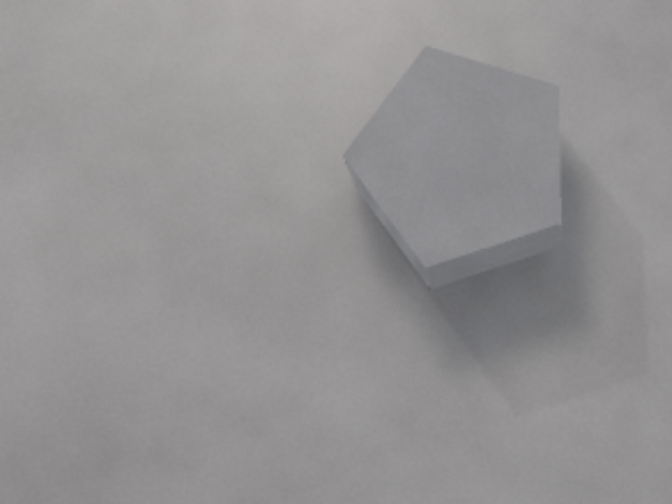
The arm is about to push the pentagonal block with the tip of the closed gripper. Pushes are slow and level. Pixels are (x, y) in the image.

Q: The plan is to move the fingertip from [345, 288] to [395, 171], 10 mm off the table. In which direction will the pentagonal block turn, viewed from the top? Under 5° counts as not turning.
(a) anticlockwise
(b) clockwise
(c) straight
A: b
